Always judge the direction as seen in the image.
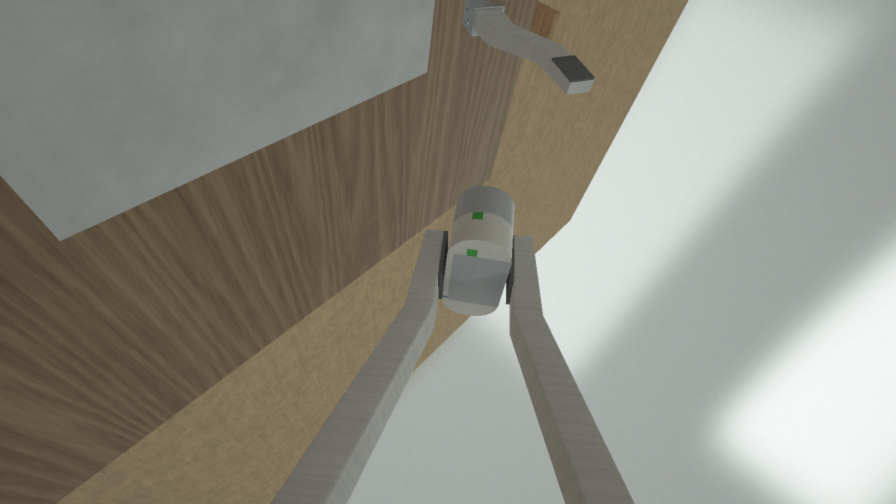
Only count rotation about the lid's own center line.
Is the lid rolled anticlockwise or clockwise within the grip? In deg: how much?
5° clockwise
